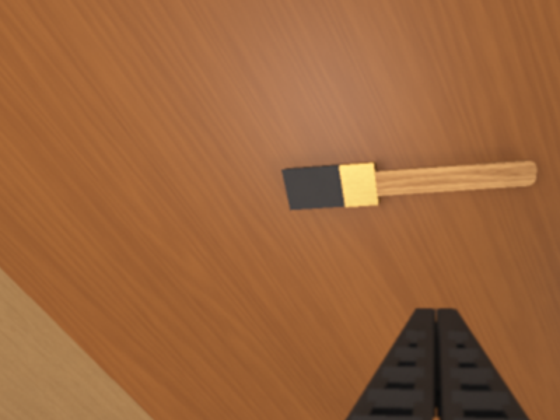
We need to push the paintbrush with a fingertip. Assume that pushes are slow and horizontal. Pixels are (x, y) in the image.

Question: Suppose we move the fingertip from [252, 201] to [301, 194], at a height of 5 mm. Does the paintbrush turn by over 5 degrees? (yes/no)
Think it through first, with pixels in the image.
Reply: In the image, it goes mostly right.
The center of mass is at [392, 182].
The push's line passes through the center of mass.
Pushing right, through the center of mass, slides it with almost no turn.
Answer: no
